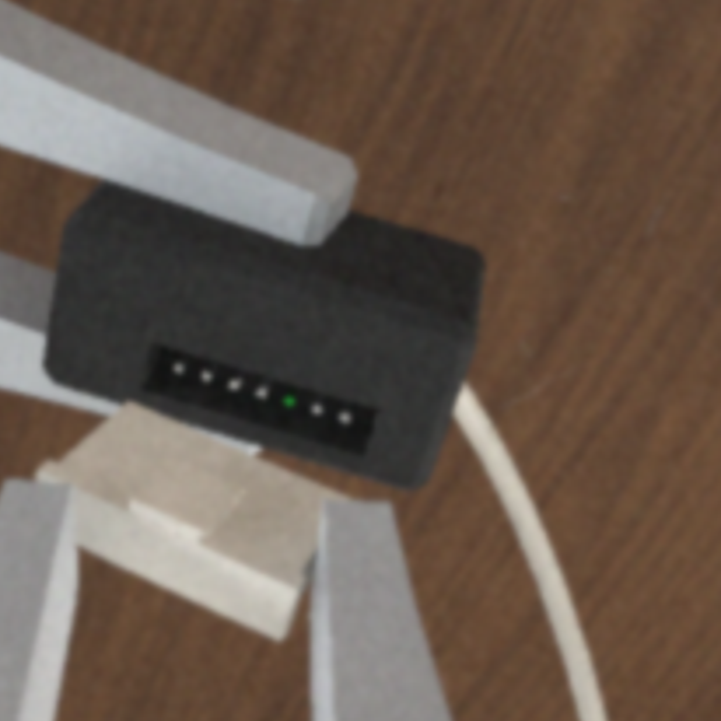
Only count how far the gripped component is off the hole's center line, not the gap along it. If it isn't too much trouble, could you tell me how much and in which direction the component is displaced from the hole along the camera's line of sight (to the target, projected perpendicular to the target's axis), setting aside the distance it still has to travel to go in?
2 mm away from the camera
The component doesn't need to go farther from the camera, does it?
No, it doesn't.
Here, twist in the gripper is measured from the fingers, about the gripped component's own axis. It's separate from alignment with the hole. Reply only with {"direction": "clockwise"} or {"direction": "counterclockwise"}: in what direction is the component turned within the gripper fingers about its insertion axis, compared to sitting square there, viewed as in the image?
{"direction": "clockwise"}
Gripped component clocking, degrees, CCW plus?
-10°
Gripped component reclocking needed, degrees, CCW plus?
+10°
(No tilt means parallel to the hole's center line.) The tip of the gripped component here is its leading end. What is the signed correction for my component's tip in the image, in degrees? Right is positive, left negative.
-11°
